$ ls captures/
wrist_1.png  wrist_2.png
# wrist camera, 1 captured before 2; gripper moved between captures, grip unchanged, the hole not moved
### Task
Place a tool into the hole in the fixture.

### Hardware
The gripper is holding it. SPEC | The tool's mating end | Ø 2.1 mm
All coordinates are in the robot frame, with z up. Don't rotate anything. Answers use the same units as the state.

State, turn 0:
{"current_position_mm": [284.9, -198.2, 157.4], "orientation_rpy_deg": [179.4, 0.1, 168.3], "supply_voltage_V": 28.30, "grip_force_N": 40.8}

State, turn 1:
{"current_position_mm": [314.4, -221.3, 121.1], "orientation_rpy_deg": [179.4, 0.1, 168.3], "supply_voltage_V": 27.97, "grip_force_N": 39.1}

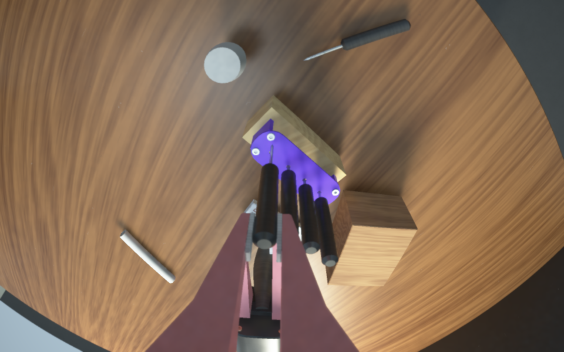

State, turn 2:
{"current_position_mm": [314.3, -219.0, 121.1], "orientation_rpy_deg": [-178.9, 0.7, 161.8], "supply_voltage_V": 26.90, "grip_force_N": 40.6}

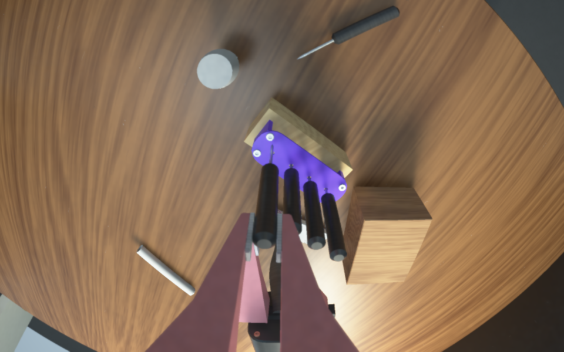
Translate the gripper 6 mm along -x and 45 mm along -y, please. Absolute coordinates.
[308.3, -264.0, 121.1]

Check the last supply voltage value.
26.90 V

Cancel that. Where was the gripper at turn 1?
[314.4, -221.3, 121.1]
